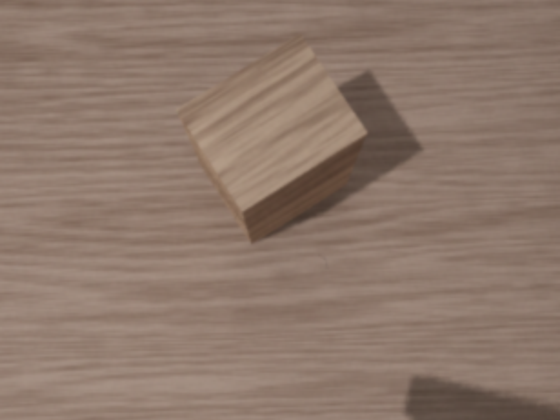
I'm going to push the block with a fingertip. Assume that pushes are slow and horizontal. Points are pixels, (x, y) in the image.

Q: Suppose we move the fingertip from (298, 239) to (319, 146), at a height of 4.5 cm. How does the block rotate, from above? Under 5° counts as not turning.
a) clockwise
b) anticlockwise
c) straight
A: b
